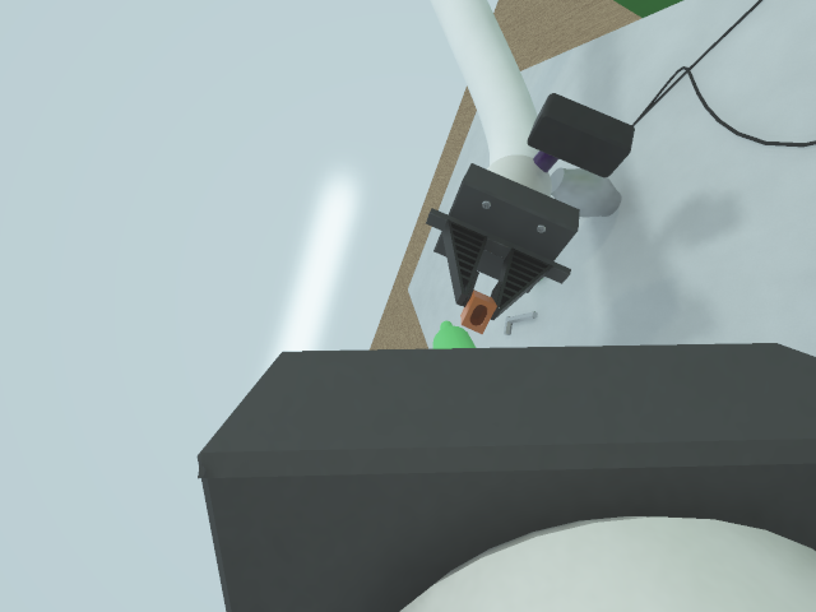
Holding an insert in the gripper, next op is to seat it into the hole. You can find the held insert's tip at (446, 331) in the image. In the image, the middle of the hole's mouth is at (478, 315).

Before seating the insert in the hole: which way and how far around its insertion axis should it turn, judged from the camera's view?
clockwise 27°
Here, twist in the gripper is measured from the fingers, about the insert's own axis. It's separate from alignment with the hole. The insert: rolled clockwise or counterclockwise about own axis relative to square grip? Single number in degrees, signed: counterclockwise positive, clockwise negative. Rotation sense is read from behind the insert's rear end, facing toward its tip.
3
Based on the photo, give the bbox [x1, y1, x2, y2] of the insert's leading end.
[440, 321, 452, 341]
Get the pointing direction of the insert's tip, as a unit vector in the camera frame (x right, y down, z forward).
[-0.02, -0.26, 0.97]
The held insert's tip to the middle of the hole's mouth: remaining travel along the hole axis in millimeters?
Unclear from nearly end-on: roughly 13 to 32 mm. A side view would settle it.
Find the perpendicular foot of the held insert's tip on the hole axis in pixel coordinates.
(483, 331)
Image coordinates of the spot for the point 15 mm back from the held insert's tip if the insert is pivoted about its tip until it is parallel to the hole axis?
(445, 342)
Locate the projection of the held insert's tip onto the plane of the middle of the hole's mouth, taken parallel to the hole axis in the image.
(447, 315)
